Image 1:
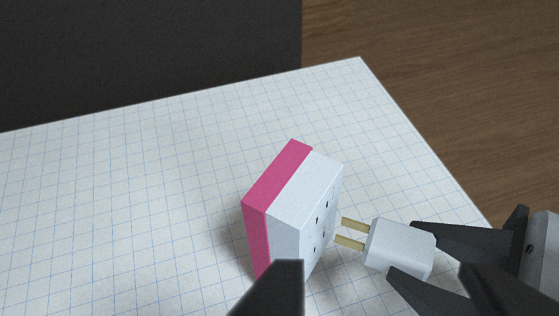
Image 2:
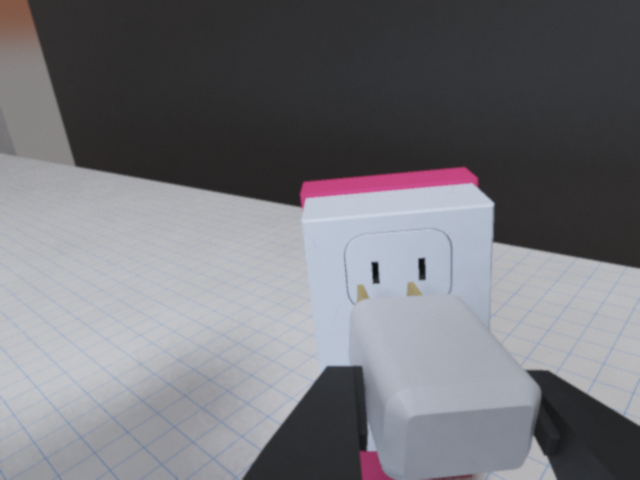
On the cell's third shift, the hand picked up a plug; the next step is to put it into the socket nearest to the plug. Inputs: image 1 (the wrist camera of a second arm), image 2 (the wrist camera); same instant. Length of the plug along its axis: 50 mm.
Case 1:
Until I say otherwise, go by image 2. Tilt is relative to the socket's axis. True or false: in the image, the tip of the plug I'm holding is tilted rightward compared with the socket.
False
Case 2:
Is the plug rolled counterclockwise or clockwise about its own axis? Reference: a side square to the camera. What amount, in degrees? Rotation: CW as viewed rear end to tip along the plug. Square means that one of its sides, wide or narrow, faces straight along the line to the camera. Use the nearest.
29 deg clockwise
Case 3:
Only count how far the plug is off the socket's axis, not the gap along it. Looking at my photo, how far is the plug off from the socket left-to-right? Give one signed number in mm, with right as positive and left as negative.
-5.1 mm
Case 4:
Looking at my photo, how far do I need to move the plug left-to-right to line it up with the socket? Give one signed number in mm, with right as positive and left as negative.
+5.1 mm
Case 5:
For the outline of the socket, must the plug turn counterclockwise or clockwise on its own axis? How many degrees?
6 deg counterclockwise
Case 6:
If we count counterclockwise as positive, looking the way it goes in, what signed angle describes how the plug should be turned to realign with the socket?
6°
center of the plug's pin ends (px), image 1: [338, 229]
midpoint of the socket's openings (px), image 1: [322, 212]
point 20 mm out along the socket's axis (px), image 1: [354, 227]
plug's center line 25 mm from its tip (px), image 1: [382, 244]
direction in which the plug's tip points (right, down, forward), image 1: [-0.93, -0.27, 0.26]
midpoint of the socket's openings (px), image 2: [398, 271]
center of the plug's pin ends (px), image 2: [384, 293]
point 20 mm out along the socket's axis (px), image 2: [409, 306]
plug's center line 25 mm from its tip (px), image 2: [415, 350]
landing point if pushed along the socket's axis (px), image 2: [379, 272]
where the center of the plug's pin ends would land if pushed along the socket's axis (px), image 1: [317, 219]
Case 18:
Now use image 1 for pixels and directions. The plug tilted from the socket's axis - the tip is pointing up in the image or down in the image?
down
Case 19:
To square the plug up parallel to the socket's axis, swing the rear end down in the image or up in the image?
down
